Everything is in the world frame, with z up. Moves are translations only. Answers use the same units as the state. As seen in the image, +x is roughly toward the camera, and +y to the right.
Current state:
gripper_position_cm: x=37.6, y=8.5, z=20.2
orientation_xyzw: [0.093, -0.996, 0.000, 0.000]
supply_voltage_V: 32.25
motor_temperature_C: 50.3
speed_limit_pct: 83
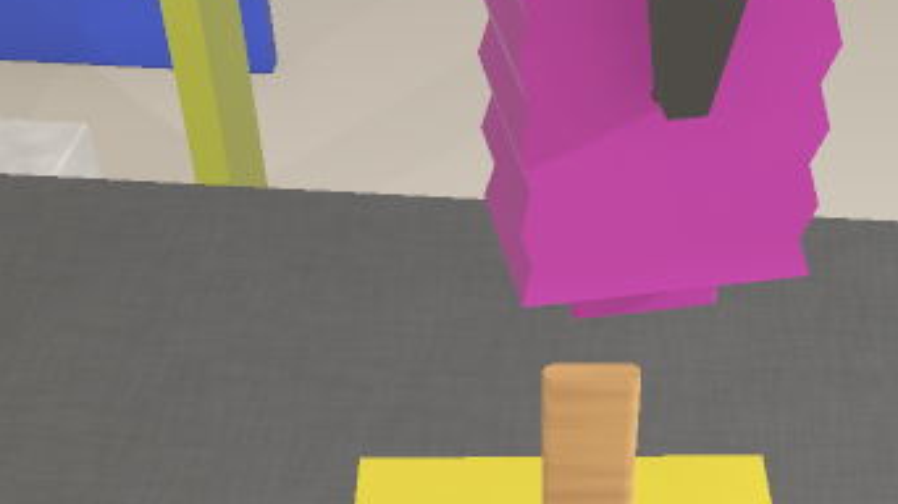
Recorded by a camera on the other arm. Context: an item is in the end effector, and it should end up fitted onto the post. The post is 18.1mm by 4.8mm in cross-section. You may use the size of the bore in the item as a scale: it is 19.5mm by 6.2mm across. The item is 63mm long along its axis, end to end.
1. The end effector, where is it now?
x=37.6, y=8.5, z=20.2
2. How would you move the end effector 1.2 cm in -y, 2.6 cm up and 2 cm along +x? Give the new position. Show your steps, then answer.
Now at x=37.6, y=8.5, z=20.2
Move by x=2.0, y=-1.2, z=2.6
x: 37.6 + 2.0 = 39.6
y: 8.5 - 1.2 = 7.3
z: 20.2 + 2.6 = 22.8
Answer: x=39.6, y=7.3, z=22.8
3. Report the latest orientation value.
[0.093, -0.996, 0.000, 0.000]
